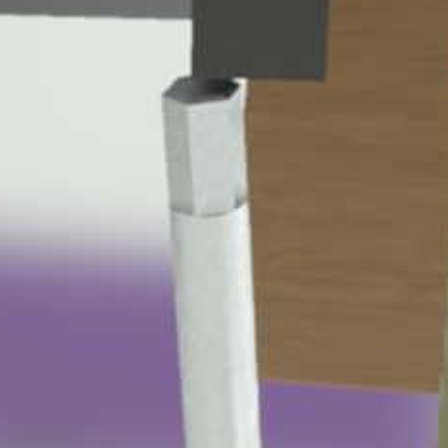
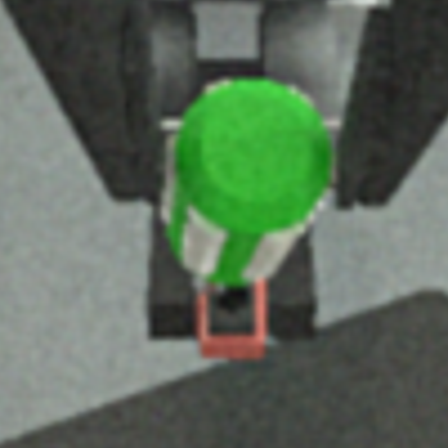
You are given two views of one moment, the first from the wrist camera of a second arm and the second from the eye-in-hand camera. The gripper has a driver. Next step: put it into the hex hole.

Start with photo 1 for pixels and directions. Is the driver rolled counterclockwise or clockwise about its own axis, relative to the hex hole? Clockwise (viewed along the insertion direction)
counterclockwise
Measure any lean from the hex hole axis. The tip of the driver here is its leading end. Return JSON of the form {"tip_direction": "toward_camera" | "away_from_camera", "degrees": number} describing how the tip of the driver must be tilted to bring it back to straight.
{"tip_direction": "away_from_camera", "degrees": 8}
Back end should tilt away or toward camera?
toward
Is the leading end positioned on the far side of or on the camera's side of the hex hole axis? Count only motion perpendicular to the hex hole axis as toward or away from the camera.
camera's side
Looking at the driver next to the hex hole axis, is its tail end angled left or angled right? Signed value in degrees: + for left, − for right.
-4
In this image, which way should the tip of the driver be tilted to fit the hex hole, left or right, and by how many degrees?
Right, 4 degrees
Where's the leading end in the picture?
(201, 85)
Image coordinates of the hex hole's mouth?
(258, 62)
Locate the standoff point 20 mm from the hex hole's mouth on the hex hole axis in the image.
(251, 293)
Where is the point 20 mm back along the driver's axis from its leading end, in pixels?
(214, 304)
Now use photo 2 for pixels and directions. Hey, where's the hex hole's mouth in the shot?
(232, 297)
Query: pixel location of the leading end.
(209, 282)
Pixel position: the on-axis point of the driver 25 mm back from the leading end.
(217, 259)
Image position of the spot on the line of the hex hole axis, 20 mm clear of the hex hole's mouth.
(232, 266)
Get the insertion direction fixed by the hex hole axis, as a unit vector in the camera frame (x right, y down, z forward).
[0.00, 0.23, 0.97]
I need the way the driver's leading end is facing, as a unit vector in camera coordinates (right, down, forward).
[-0.07, 0.10, 0.99]
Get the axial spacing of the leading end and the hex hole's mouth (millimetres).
1.3
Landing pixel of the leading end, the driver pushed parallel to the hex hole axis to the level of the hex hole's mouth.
(209, 283)
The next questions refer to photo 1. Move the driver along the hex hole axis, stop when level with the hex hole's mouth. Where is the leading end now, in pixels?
(201, 69)
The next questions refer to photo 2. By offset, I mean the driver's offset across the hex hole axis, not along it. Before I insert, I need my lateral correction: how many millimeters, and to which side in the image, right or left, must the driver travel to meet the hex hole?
4.5 mm, right
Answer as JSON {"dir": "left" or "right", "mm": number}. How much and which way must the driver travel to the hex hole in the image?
{"dir": "right", "mm": 4.5}
